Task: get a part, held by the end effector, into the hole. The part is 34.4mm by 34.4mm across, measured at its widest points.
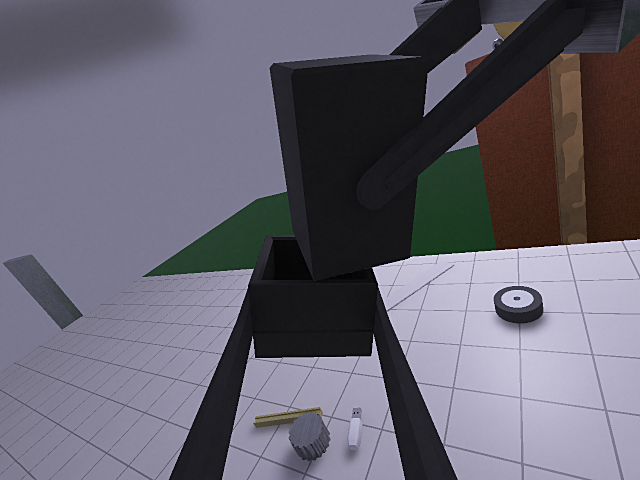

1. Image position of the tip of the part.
[346, 245]
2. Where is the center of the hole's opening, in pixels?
[313, 255]
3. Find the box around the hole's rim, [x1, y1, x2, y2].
[260, 237, 365, 278]
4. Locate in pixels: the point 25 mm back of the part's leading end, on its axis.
[344, 183]
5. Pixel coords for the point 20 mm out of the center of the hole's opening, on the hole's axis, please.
[313, 205]
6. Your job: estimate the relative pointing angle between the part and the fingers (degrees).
63
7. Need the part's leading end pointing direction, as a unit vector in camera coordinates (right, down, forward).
[0.07, 0.84, 0.54]
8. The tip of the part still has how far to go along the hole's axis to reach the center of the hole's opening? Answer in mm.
4.2 mm
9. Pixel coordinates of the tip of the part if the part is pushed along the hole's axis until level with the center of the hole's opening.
[345, 255]
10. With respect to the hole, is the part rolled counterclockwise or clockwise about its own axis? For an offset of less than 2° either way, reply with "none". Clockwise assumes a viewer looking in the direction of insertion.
counterclockwise
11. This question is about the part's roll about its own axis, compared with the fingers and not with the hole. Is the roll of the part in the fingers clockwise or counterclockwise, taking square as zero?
clockwise
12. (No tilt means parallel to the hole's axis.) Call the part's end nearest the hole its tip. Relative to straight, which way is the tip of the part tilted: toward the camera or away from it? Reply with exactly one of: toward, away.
away
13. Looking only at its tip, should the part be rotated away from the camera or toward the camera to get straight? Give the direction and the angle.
Toward the camera, 9°
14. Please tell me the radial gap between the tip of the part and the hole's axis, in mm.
12.4
